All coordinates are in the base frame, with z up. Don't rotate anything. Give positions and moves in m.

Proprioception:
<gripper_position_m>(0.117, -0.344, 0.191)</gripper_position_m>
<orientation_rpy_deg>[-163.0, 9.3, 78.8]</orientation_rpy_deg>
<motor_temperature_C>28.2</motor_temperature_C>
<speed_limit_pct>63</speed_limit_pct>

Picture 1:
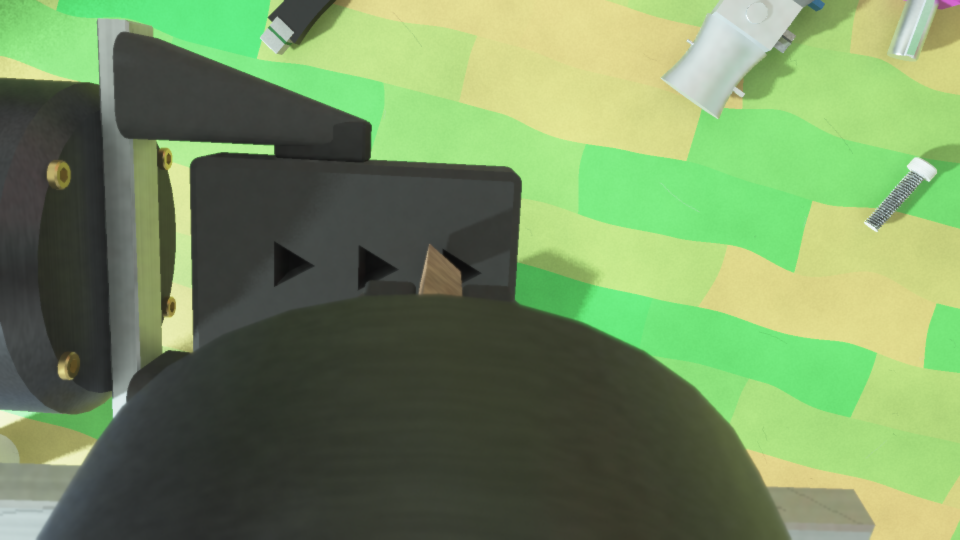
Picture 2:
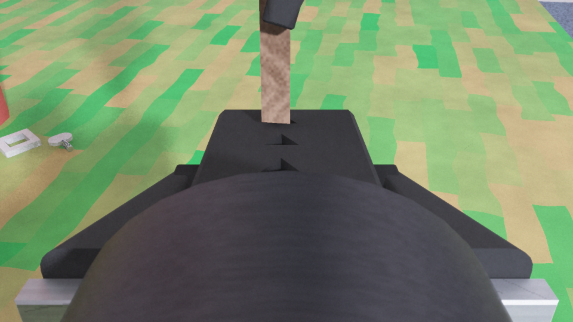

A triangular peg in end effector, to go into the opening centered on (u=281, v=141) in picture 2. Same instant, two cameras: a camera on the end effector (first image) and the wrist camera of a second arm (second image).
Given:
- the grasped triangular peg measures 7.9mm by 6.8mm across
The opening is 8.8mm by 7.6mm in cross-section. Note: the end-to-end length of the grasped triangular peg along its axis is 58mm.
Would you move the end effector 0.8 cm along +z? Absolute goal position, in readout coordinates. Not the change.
(0.117, -0.344, 0.199)

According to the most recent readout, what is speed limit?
63%
